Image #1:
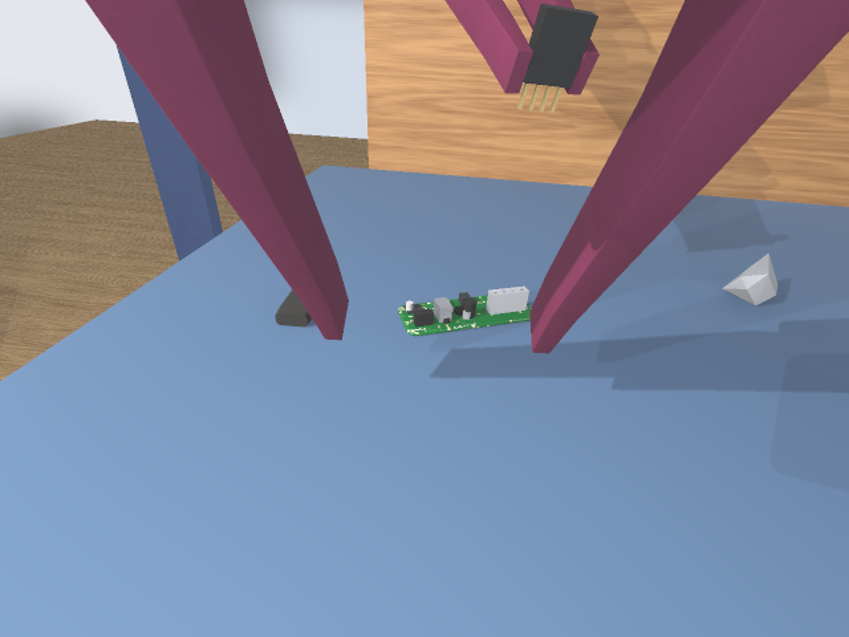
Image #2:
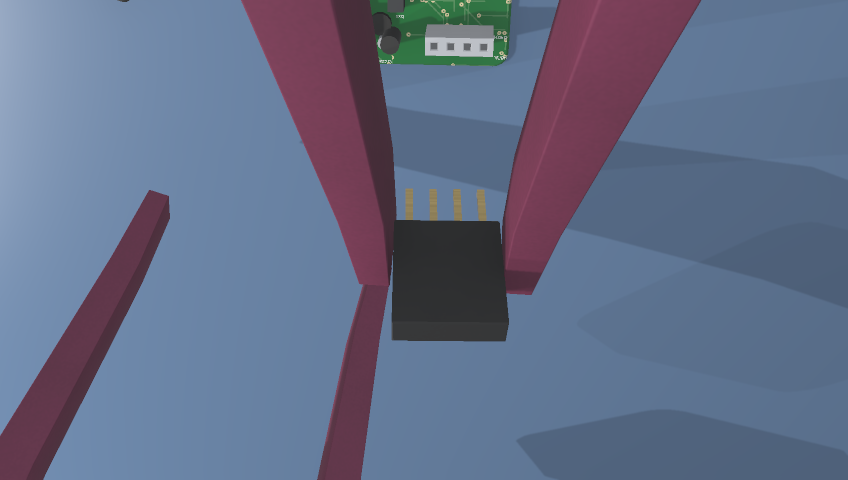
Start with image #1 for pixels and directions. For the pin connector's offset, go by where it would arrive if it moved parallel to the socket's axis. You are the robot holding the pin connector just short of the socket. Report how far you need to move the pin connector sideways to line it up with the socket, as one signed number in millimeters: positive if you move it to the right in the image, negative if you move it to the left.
+1.0 mm

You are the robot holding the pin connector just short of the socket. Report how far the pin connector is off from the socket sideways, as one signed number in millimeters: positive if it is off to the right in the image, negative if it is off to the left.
-1.0 mm

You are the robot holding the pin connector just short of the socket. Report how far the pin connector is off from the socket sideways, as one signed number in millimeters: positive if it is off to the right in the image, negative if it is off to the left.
-1.0 mm

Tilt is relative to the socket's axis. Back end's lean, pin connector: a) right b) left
a

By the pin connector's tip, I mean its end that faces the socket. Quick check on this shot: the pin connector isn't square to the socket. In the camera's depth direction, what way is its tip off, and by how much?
Away from the camera, 11°

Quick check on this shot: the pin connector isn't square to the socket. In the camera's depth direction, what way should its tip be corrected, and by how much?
Toward the camera, 11°

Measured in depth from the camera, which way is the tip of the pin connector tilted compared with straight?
Away from the camera
